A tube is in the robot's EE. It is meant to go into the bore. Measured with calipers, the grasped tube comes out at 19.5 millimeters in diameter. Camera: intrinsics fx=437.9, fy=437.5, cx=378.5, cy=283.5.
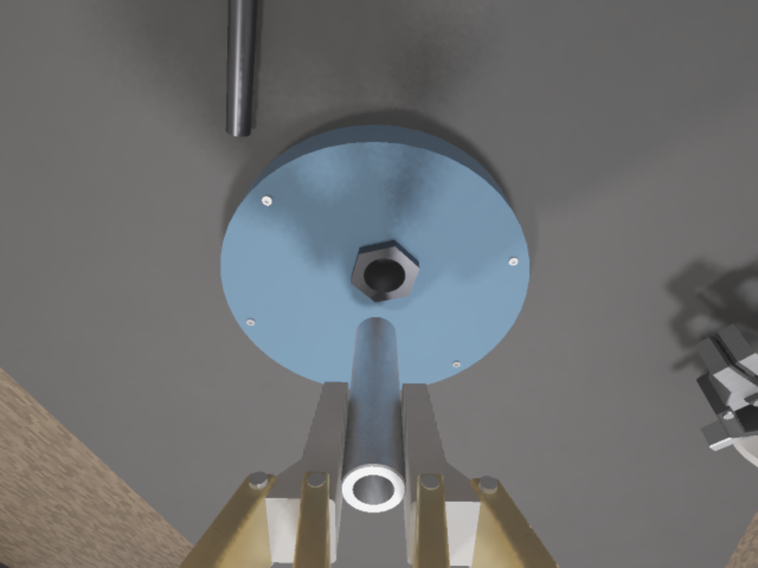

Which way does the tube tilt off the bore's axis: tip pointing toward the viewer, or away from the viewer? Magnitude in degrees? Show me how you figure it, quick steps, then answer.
If it were straight, the tube would be seen about 43° from end-on
It's seen about 31° from end-on
Its tail end leans 43 - 31 = 12° toward the viewer, so its tip points away from the viewer
Answer: Away, 12 degrees
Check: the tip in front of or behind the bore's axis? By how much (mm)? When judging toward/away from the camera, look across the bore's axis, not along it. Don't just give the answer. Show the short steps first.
Tip at [375, 334], bore at [384, 275]
Gap along the axis ≈ 17.2 mm
Pushed straight in, it lands at [376, 311]
Its miss has a component of 35.7 px away from the viewer
Scale that way ≈ 1.59 px/mm
Offset = 35.7 / 1.59 = 22.5 mm
Answer: Behind, 22.5 mm
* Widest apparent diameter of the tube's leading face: 41 px
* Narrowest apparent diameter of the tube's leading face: 35 px
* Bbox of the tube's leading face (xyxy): [355, 317, 396, 351]
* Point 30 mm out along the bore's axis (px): [384, 317]
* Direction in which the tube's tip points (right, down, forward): [0.00, -0.41, 0.91]
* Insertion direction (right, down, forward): [0.01, -0.60, 0.80]
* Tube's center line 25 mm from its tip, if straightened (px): [374, 374]
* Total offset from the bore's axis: 22.8 mm
